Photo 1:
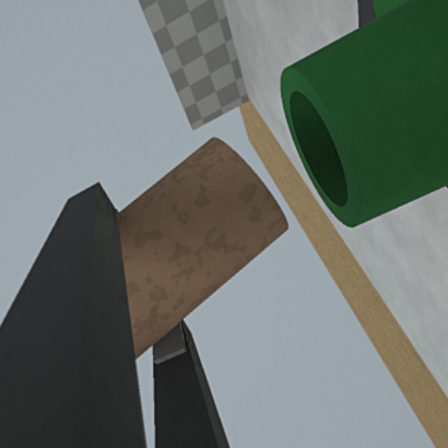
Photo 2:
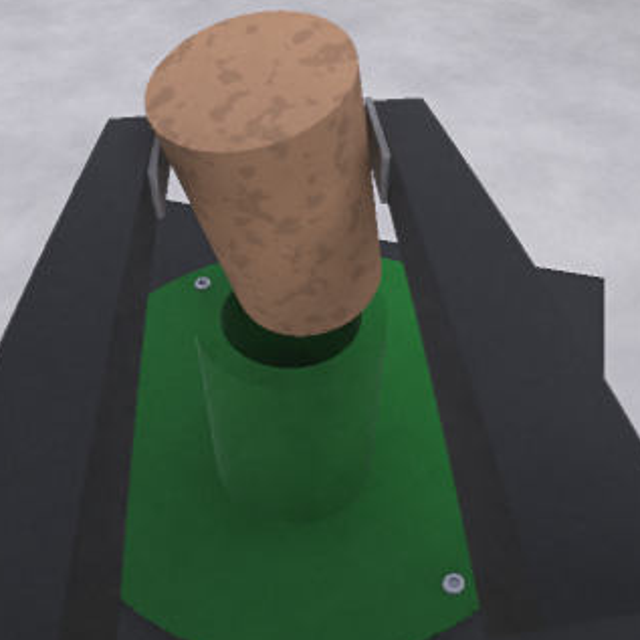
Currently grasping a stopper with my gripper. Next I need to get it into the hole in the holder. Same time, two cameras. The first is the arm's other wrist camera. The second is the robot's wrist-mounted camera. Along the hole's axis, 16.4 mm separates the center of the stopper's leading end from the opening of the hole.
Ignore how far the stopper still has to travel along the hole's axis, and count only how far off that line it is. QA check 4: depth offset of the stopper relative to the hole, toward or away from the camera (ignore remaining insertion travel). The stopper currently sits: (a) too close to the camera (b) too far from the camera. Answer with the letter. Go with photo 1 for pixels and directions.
a

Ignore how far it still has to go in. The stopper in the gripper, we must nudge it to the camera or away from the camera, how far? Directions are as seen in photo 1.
Away from the camera, 6.9 mm.

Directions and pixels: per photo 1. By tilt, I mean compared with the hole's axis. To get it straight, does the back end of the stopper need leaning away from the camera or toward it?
Away from the camera

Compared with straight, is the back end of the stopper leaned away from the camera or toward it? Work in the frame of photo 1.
Toward the camera

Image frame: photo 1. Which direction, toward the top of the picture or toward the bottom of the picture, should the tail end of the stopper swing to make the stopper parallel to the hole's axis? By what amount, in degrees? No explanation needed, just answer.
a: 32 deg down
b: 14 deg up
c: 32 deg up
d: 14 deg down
b
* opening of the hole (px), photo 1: (317, 150)
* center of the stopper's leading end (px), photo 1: (248, 184)
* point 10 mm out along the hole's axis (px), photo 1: (273, 172)
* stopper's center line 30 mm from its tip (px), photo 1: (139, 275)
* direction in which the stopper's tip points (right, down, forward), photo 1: [0.76, -0.63, -0.15]
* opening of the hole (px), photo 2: (290, 314)
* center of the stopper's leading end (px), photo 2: (308, 272)
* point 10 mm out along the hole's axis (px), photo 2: (289, 276)
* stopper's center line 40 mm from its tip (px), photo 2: (254, 92)
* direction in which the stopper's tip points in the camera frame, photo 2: [0.22, 0.69, 0.69]
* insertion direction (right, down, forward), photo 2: [0.05, 0.83, 0.56]
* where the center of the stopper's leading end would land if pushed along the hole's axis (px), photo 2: (308, 337)
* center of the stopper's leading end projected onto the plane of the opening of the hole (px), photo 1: (325, 146)
